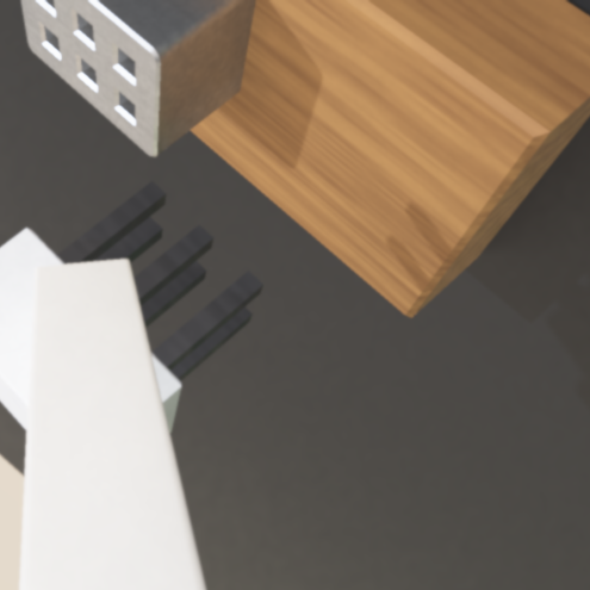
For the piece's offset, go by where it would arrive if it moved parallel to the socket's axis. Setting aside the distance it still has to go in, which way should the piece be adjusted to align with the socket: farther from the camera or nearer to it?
Farther

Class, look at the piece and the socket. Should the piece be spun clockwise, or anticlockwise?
anticlockwise

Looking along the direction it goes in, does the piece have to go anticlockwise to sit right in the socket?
Yes

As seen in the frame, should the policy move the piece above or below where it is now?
Above
